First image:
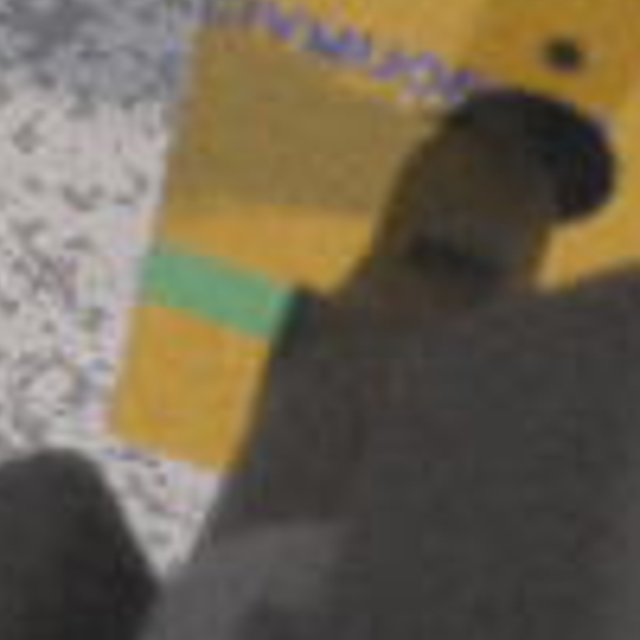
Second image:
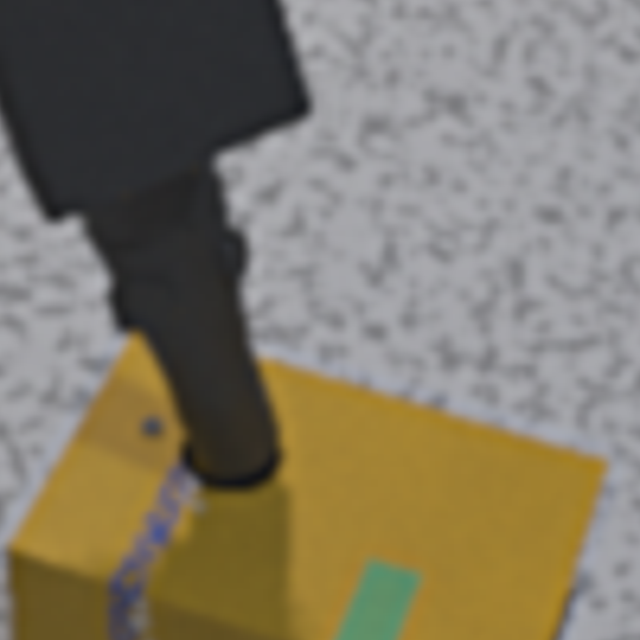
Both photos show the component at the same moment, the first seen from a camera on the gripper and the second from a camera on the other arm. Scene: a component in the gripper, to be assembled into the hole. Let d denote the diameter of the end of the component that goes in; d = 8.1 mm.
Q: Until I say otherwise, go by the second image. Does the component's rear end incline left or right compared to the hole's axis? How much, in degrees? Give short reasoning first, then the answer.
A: Tip at (238, 448)
20 mm back along its center line: (173, 264)
If it were straight, that would be at (253, 280)
The difference has a component of 81.5 px left
At about 12.62 px/mm, that's 81.5 / 12.62 = 6.5 mm
Its rear end leans asin(6.5 / 20) = 19° that way, so its tip points right
Final answer: Left, 19 degrees
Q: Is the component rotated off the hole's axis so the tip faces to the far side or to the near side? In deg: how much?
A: Near side, 7 degrees
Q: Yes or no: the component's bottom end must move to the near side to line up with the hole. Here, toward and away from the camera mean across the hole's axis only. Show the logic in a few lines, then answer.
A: The second image: tip at (238, 448), hole at (231, 453)
The first image: tip at (476, 200), hole at (528, 158)
Let g be the gap along the axis, d the offset away from the second image's camera, and s the offset to the right in the second image
s ≈ 0.5 mm
In the second image it looks 0.5 mm out along the axis: 0.66 g + 0.75 d = 0.5
In the first image it looks 2.8 mm out along the axis: 0.69 g - 0.2 d + 0.7 s = 2.8
Solving: g = 3.0 mm, d = -2.0 mm
Final answer: No
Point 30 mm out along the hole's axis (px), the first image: (364, 614)
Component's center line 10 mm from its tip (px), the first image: (447, 285)
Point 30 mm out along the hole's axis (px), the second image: (254, 196)
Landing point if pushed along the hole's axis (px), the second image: (235, 470)
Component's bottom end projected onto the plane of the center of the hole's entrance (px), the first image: (490, 161)
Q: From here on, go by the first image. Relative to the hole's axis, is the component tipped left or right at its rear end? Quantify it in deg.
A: Right, 1 degree
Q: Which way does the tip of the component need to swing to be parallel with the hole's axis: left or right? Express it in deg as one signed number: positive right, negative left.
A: 1
